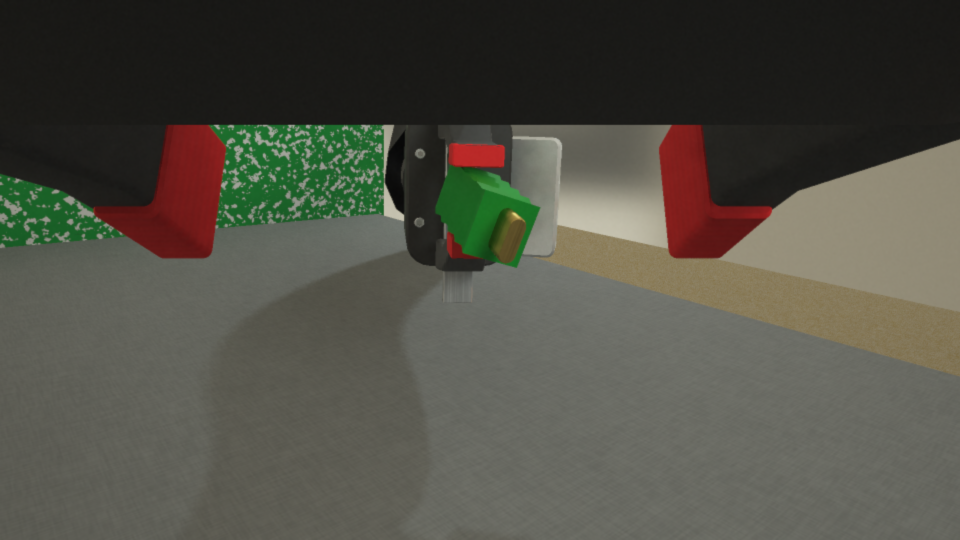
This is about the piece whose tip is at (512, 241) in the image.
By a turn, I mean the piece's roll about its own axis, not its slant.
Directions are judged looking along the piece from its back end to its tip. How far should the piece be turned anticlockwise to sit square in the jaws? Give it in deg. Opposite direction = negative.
-16
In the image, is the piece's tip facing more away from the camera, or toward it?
Toward
